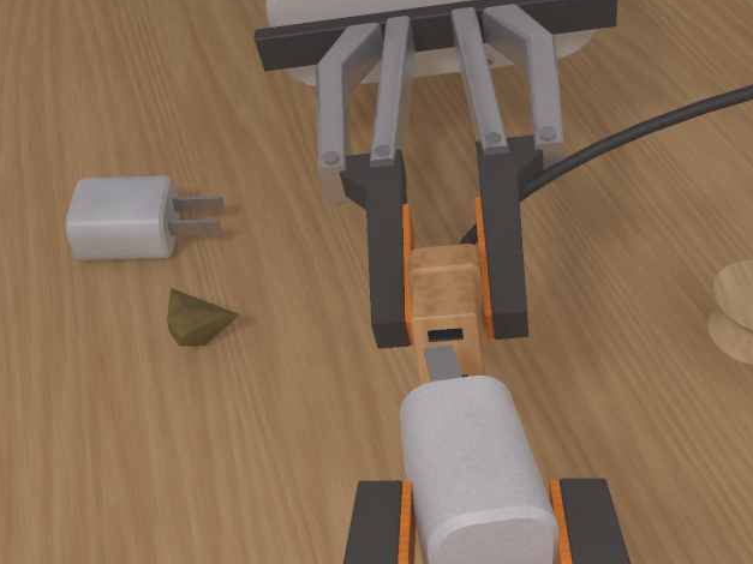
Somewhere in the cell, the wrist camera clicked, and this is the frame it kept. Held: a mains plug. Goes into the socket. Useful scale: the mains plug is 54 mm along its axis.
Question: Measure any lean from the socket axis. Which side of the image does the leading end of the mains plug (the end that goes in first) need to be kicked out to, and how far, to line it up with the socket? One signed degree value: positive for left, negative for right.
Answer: -11°

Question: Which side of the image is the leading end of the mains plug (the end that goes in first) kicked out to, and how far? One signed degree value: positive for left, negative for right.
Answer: 11°

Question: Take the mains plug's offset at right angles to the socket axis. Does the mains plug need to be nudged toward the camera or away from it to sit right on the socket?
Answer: Away from it

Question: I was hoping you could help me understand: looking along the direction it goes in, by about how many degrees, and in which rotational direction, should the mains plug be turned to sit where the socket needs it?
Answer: 3° counterclockwise

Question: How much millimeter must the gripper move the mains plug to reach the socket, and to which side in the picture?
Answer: 2.1 mm to the right

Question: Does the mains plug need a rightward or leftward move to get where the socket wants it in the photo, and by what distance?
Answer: Rightward, 2.1 mm

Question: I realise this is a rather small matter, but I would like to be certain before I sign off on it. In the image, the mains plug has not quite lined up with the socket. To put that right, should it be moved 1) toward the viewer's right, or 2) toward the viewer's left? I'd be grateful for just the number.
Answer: 1

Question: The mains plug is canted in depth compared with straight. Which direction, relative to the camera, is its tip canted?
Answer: Toward the camera

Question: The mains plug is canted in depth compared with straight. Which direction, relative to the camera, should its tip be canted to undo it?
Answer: Away from the camera
